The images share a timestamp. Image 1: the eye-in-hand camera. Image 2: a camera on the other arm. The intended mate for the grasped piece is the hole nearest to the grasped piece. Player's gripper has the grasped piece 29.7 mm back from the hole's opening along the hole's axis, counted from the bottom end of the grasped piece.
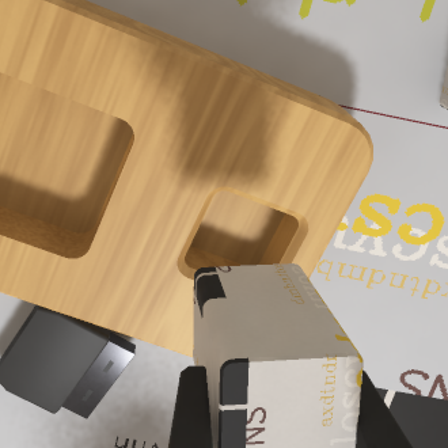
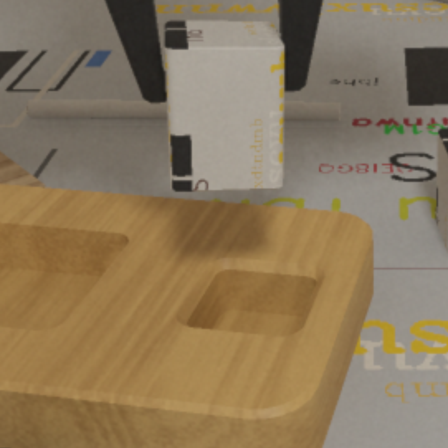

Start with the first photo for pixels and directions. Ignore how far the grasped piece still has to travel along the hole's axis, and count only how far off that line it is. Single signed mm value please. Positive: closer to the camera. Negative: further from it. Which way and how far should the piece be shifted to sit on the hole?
-2.8

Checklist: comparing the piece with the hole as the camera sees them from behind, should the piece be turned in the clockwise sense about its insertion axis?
Yes

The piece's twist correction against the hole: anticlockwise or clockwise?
The twist correction is clockwise.

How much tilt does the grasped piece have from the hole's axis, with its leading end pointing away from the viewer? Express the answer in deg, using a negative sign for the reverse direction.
+3

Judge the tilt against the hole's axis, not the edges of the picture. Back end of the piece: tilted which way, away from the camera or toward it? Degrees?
Toward the camera, 3°

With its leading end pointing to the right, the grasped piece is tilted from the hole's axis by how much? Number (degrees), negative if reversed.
-6

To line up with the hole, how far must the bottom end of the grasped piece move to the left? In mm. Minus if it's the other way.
-2.8

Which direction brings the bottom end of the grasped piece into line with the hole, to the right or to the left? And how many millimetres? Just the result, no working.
2.8 mm right
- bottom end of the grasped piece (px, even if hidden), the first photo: [246, 313]
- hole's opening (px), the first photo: [242, 246]
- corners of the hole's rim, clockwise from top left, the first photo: [218, 190], [304, 223], [264, 298], [181, 268]
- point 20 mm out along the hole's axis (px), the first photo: [255, 293]
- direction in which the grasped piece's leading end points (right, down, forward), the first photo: [-0.08, -0.21, 0.97]
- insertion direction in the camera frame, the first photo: [0.00, -0.29, 0.96]
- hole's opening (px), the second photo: [253, 294]
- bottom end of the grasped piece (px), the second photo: [224, 170]
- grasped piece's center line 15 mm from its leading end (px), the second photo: [223, 100]
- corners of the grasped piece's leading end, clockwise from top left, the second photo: [171, 154], [270, 151], [281, 188], [172, 192]
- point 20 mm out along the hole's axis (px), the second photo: [246, 214]
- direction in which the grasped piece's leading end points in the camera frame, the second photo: [-0.05, 0.91, 0.40]
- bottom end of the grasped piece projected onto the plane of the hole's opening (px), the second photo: [236, 291]
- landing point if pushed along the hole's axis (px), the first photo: [229, 239]

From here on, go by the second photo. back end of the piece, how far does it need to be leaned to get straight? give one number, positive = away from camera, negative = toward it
-5°

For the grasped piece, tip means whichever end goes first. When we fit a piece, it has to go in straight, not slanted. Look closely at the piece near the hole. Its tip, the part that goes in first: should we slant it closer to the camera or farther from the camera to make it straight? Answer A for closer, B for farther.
B

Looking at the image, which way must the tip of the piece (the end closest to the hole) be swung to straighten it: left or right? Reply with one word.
right

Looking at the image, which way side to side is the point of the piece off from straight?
Left
